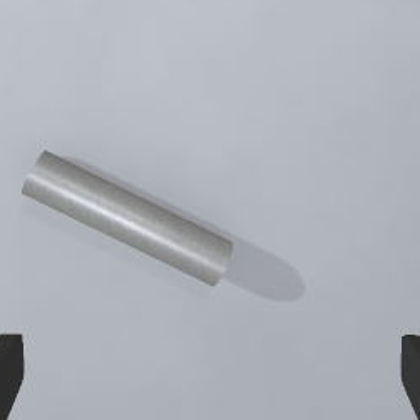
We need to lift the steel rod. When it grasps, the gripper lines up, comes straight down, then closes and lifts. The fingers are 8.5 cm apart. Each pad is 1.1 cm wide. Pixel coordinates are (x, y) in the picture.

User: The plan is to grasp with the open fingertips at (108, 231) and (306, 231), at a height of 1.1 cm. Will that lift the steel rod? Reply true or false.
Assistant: false
